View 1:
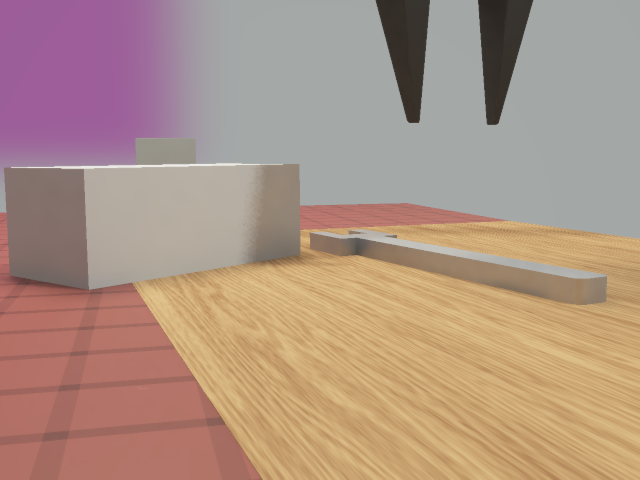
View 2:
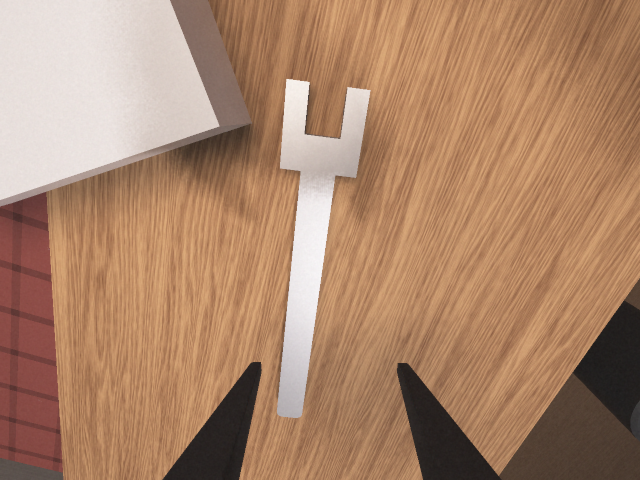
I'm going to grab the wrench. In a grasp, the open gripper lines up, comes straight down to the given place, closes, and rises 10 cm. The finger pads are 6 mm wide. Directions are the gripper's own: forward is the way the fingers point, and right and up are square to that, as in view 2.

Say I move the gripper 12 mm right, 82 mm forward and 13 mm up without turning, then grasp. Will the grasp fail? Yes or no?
Yes

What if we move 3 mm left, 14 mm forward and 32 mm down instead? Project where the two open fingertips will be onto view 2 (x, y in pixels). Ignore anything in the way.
[265, 393] and [381, 393]

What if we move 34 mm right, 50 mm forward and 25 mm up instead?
[332, 270] and [441, 270]
